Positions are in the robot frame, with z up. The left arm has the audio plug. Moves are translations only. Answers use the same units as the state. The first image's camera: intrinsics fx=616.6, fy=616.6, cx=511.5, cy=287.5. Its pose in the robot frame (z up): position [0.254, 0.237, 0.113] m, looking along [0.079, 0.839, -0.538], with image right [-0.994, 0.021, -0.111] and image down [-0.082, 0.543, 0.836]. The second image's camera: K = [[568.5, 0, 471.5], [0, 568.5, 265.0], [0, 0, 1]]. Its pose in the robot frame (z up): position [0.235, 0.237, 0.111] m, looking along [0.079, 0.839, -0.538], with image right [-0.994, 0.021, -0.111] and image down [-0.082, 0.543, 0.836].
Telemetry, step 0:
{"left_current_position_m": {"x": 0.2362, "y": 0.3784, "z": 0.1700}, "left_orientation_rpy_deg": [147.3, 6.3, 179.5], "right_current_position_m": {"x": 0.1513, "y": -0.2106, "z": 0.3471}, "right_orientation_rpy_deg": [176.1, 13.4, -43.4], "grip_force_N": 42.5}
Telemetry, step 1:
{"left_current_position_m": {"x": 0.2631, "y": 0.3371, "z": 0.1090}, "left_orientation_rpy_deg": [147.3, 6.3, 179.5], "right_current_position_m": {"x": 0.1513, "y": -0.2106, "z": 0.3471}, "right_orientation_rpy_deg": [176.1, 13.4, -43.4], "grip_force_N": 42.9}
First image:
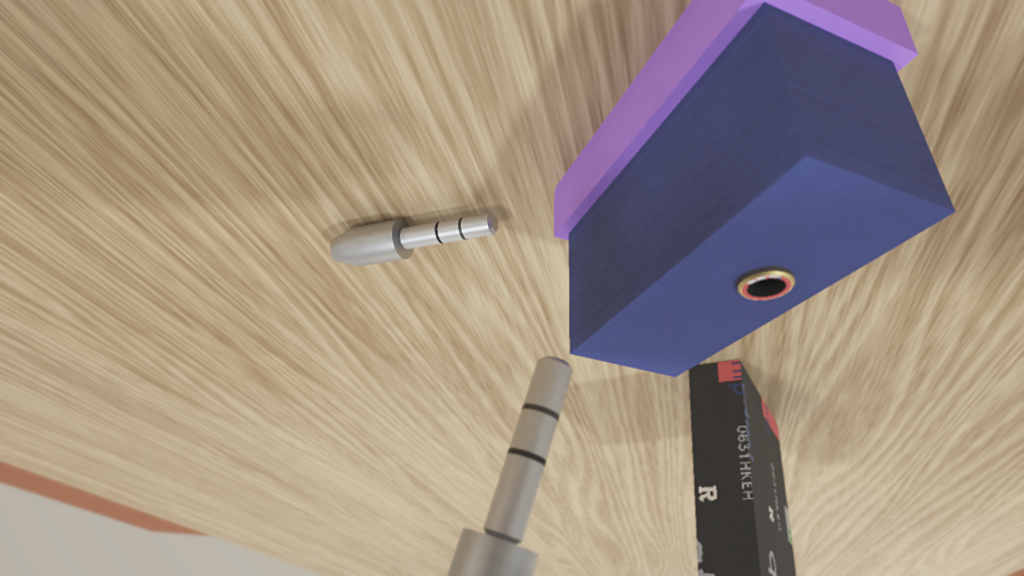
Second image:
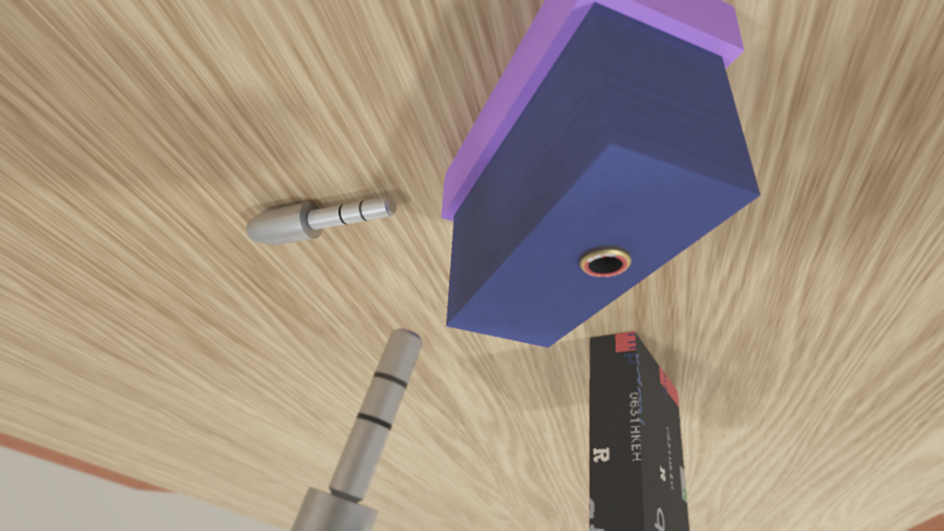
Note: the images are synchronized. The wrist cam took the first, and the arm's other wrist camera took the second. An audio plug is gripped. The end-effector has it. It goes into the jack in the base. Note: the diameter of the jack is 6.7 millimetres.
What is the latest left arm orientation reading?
[147.3, 6.3, 179.5]
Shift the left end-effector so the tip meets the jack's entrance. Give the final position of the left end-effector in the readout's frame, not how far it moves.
{"x": 0.2273, "y": 0.3338, "z": 0.0925}
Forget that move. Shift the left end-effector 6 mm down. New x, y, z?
{"x": 0.2631, "y": 0.3371, "z": 0.1030}
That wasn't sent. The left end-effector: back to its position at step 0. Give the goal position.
{"x": 0.2362, "y": 0.3784, "z": 0.1700}
